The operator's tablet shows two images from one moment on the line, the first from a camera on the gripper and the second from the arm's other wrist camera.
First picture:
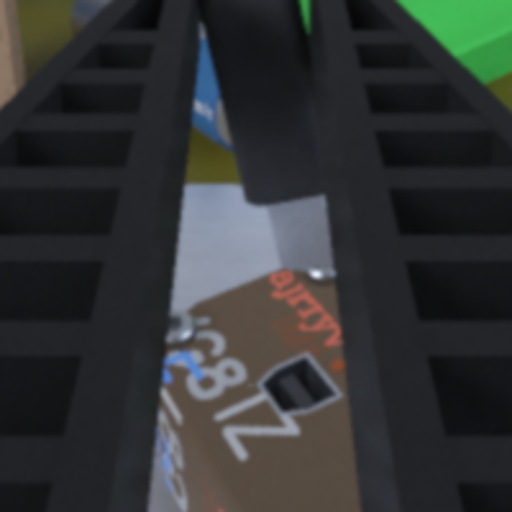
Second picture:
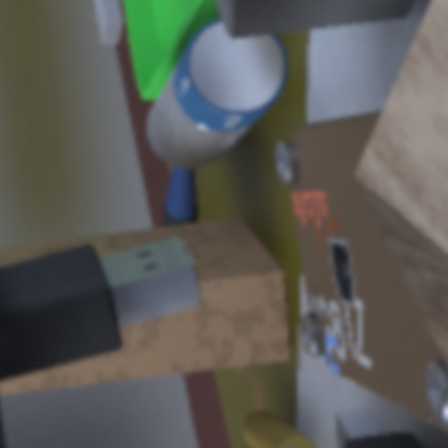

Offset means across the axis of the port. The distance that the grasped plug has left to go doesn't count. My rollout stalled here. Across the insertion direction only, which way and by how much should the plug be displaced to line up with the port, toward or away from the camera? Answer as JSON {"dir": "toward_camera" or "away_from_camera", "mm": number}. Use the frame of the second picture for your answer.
{"dir": "away_from_camera", "mm": 1.7}

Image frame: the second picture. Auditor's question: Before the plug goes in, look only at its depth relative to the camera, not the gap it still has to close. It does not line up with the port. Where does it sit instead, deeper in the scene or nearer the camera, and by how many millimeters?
Nearer the camera, 1.7 mm

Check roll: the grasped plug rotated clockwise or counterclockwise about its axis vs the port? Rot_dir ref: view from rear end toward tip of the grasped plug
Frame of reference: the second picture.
clockwise
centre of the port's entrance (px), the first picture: (296, 386)
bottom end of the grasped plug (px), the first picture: (307, 250)
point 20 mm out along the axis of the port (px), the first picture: (286, 257)
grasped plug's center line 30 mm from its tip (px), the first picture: (262, 53)
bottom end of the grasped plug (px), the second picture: (192, 272)
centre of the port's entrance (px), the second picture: (342, 272)
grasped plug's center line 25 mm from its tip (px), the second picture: (17, 319)
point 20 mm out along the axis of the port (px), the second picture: (199, 289)
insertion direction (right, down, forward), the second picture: [0.99, -0.12, -0.01]
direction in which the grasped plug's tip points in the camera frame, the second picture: [0.97, -0.26, -0.01]
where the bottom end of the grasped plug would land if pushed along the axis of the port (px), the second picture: (342, 254)
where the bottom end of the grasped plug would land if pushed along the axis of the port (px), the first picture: (318, 385)

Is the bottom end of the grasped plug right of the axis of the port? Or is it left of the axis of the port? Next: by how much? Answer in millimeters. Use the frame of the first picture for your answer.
right, 2.9 mm

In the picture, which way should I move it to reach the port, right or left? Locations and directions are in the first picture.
left
